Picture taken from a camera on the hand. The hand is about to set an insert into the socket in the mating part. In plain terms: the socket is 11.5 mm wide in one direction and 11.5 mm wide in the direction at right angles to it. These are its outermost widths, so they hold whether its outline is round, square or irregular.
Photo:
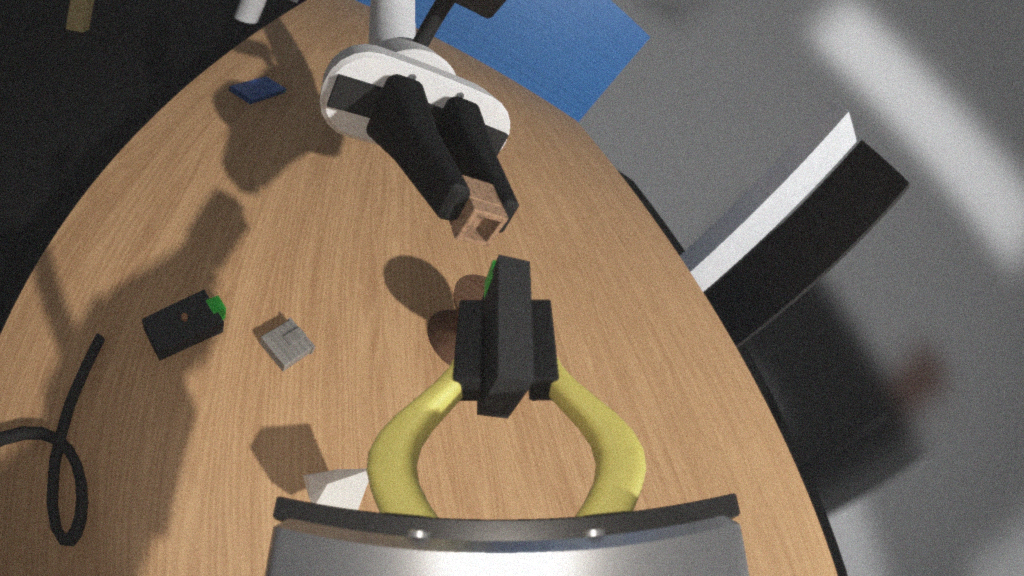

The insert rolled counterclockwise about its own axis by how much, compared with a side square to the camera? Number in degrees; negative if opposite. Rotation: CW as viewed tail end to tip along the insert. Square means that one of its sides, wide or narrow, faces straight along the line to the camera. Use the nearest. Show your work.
Across its tip, its midline runs from [490, 269] to [515, 275]
Square to the camera, that would run from [489, 272] to [516, 272]
So it's rolled about 17° clockwise
Final answer: -17
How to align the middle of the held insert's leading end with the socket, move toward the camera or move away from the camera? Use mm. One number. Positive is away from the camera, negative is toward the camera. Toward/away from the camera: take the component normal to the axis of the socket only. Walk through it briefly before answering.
Tip at [503, 272], socket at [481, 229]
Gap along the axis ≈ 24.7 mm
Pushed straight in, it lands at [484, 225]
Its miss has a component of 3.0 px toward the camera
Scale that way ≈ 1.75 px/mm
Offset = 3.0 / 1.75 = 1.7 mm
Final answer: +1.7
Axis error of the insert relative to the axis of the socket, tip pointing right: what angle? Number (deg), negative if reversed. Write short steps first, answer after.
Tip at [503, 272]
30 mm back along its center line: [503, 341]
If it were straight, that would be at [531, 344]
The difference has a component of 24.7 px left
At about 3.27 px/mm, that's 24.7 / 3.27 = 7.6 mm
Its tail end leans asin(7.6 / 30) = 15° that way, so its tip points right
Final answer: +15
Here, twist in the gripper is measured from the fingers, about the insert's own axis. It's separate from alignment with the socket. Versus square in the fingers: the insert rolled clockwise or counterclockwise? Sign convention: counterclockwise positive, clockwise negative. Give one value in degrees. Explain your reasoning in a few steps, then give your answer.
Across its tip, its midline runs from [490, 269] to [515, 275]
Square in the fingers, that would run from [489, 272] to [516, 272]
So it's rolled about 17° clockwise
Final answer: -17
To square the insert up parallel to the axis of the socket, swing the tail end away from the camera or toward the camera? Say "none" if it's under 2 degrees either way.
away
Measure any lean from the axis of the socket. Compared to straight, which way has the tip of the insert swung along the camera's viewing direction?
Away from the camera
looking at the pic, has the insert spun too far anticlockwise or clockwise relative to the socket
anticlockwise
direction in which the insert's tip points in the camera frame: [0.00, -0.71, 0.70]
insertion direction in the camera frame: [-0.29, -0.77, 0.57]
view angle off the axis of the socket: 47 degrees
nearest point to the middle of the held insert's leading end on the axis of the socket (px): [500, 276]
